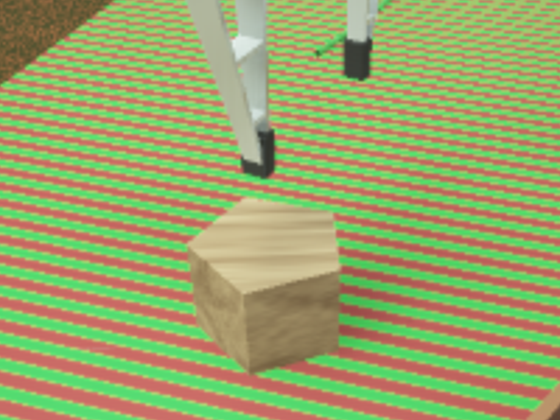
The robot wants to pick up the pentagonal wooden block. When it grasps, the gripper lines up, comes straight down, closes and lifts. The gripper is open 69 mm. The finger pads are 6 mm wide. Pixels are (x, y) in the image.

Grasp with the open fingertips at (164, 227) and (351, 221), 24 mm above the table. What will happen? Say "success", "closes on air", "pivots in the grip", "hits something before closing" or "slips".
slips
